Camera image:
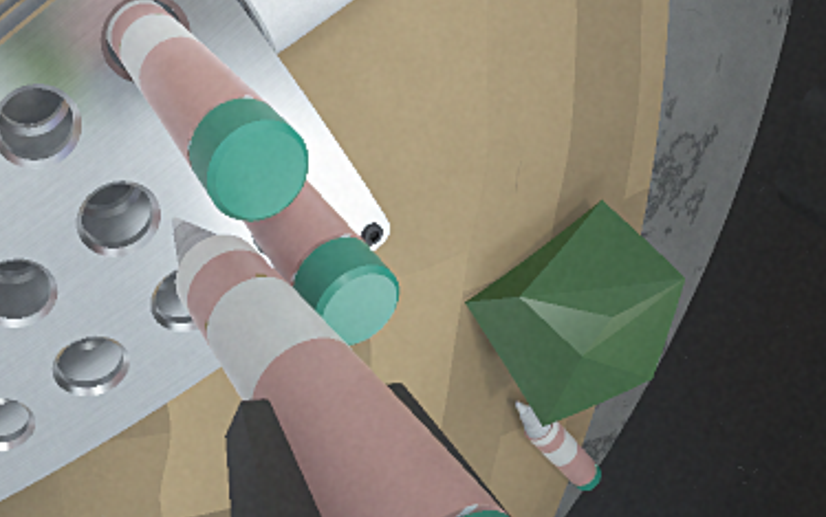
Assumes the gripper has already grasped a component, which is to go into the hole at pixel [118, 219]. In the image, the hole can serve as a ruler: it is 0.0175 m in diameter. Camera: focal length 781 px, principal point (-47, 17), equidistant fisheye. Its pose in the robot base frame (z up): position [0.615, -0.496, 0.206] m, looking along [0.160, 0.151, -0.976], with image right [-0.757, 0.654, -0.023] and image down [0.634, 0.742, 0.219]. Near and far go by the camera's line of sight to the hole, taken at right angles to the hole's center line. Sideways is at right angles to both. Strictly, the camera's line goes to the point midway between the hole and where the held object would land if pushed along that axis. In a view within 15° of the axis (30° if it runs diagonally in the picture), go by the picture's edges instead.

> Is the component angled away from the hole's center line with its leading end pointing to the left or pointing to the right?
Left
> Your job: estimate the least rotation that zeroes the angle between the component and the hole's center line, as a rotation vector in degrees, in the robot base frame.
[-5, 6, 0]
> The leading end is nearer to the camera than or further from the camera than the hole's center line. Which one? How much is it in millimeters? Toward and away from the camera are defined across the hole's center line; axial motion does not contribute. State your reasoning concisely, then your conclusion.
Leading end at (175, 220), hole at (118, 219)
Gap along the axis ≈ 27.8 mm
Pushed straight in, it lands at (146, 165)
Its miss has a component of 37.5 px nearer to the camera
Scale that way ≈ 3.72 px/mm
Offset = 37.5 / 3.72 = 10.1 mm
=> Nearer, 10.1 mm
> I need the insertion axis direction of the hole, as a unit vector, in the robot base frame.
[0.00, 0.00, -1.00]
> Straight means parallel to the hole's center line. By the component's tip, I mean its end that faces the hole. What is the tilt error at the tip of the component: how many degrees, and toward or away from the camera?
7° away from the camera
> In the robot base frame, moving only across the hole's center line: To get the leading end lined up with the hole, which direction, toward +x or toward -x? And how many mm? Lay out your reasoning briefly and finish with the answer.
Move to the right ≈ -11.1 mm, along [-0.97, 0.26, 0.00]
Move further from the camera ≈ 10.1 mm, along [0.26, 0.97, 0.00]
x: -11.1 × -0.97 + 10.1 × 0.26 = 13.4 mm
=> +x, 13.4 mm
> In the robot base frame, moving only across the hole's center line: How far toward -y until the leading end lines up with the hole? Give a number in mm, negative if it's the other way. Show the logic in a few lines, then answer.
Move to the right ≈ -11.1 mm, along [-0.97, 0.26, 0.00]
Move further from the camera ≈ 10.1 mm, along [0.26, 0.97, 0.00]
y: -11.1 × 0.26 + 10.1 × 0.97 = 6.9 mm
=> -6.9
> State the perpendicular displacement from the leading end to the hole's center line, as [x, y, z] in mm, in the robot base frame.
[13.3, 6.9, 0.0]
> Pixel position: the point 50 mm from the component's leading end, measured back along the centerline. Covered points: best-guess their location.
(264, 334)
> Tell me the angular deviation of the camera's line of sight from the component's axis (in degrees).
25 degrees
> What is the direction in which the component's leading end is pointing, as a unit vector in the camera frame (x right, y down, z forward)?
[0.01, -0.08, 1.00]
